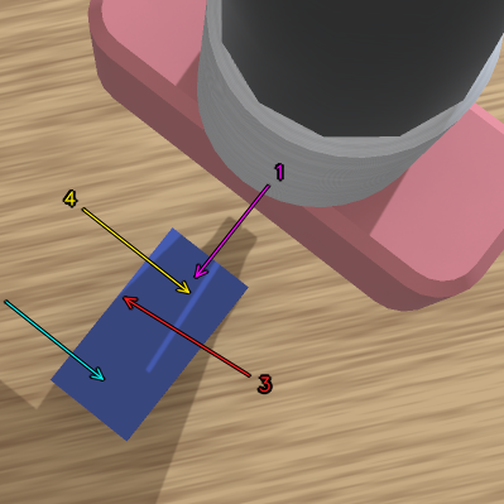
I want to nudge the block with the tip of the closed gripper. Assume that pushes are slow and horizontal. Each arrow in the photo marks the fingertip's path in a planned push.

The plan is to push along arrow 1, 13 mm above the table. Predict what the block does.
It slides along with almost no turn.
